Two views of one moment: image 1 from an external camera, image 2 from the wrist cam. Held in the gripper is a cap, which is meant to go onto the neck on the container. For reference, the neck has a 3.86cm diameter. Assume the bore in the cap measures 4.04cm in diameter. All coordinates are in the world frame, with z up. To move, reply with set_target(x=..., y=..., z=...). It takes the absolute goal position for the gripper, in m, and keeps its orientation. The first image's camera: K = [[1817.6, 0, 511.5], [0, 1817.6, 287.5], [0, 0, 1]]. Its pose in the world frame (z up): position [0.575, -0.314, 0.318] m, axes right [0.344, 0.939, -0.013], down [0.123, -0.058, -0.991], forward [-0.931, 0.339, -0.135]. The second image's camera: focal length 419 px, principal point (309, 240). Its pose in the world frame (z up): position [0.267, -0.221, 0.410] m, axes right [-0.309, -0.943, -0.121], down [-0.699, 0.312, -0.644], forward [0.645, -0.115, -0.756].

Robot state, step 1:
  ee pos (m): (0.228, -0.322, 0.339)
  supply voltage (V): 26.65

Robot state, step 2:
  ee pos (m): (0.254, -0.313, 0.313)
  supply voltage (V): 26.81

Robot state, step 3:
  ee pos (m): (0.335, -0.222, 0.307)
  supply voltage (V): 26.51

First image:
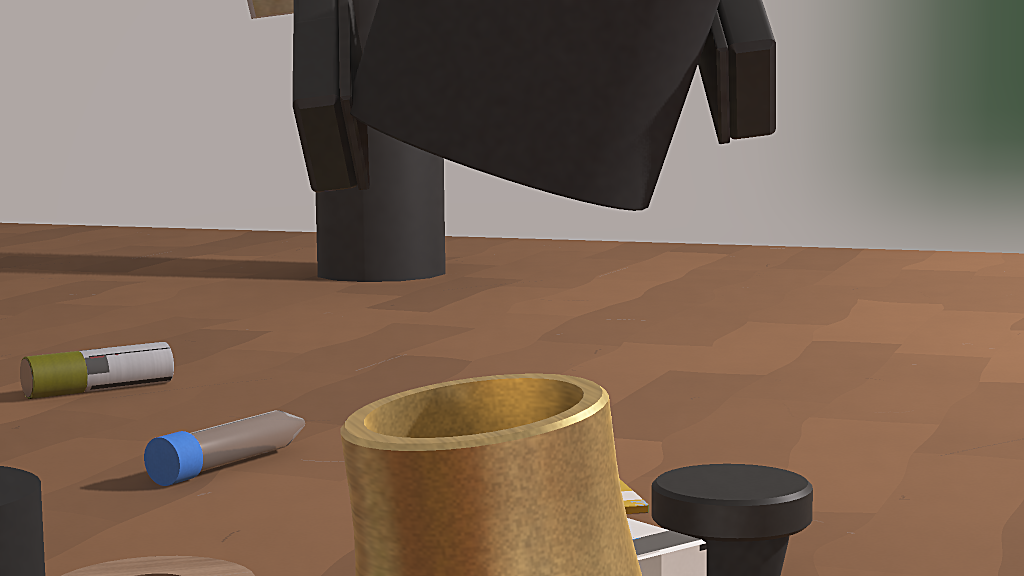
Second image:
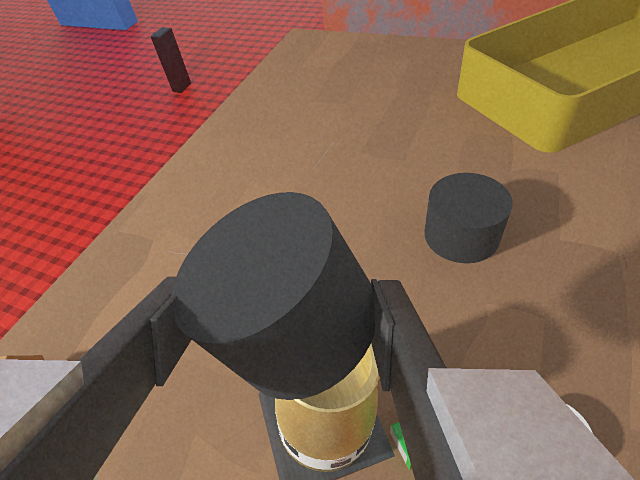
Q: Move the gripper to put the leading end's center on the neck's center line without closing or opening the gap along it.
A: set_target(x=0.339, y=-0.231, z=0.306)
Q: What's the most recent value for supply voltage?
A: 26.51 V
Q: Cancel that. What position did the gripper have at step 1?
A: (0.228, -0.322, 0.339)
